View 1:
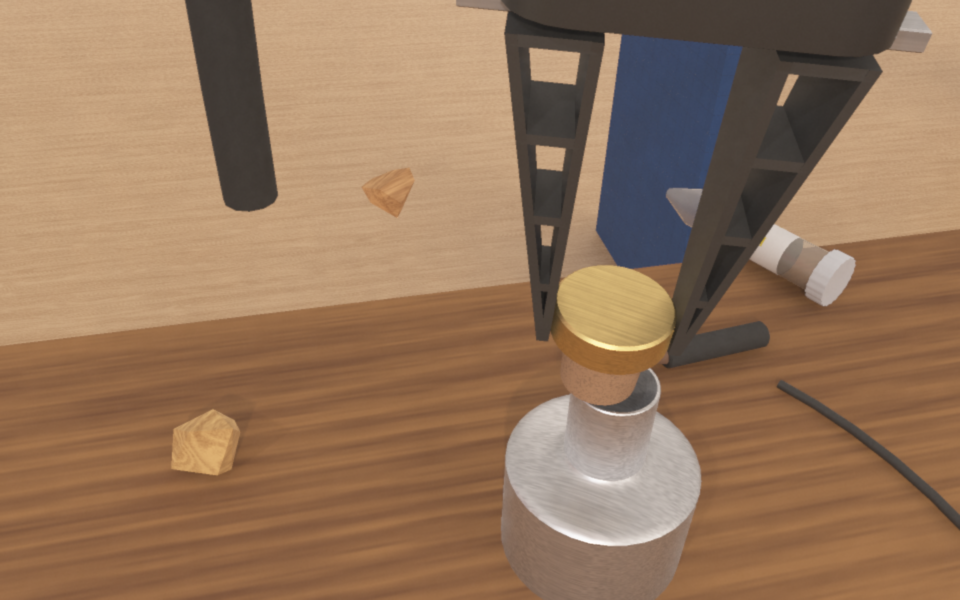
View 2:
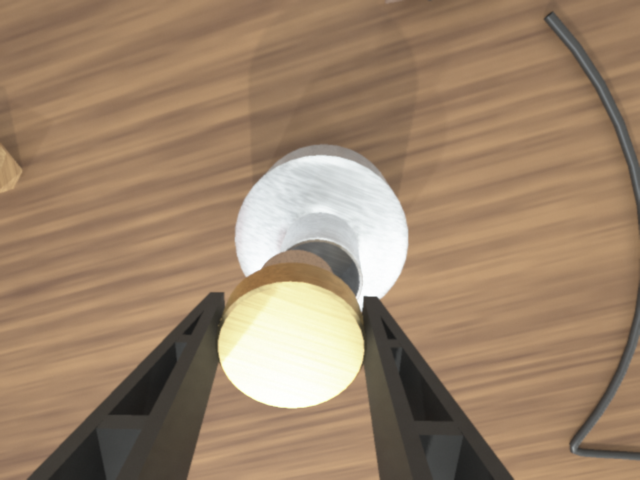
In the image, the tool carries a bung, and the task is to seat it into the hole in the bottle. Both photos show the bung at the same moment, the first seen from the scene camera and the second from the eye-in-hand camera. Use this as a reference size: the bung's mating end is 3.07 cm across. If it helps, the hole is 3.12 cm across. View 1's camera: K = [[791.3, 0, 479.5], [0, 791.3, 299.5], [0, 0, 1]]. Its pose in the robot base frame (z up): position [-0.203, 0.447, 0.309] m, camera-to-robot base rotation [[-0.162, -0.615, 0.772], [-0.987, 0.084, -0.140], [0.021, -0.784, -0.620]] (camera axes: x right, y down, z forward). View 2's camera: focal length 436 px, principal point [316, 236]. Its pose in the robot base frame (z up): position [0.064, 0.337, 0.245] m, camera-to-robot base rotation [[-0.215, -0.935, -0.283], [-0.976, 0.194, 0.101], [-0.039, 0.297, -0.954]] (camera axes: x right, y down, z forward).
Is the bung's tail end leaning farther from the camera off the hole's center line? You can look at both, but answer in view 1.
no
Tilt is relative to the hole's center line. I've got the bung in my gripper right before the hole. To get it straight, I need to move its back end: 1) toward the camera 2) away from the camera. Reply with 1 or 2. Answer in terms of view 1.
2
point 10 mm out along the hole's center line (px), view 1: [619, 363]
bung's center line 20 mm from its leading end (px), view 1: [606, 339]
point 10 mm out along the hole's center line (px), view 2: [316, 293]
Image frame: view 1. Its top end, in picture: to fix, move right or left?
left
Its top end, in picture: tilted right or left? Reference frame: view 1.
right
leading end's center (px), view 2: [296, 286]
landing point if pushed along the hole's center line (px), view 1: [596, 382]
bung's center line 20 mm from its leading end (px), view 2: [293, 316]
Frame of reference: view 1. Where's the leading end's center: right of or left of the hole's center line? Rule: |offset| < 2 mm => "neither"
left
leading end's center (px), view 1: [597, 375]
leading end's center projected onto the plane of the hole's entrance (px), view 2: [296, 282]
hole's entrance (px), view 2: [317, 281]
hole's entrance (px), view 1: [616, 382]
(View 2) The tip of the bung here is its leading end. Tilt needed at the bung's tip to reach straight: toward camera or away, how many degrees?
Away, 4°
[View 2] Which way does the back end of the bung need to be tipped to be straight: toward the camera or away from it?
The back end needs to be tipped toward the camera.
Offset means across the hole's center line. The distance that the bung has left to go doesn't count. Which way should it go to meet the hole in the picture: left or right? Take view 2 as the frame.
Right
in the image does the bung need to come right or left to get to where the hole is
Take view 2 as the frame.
right
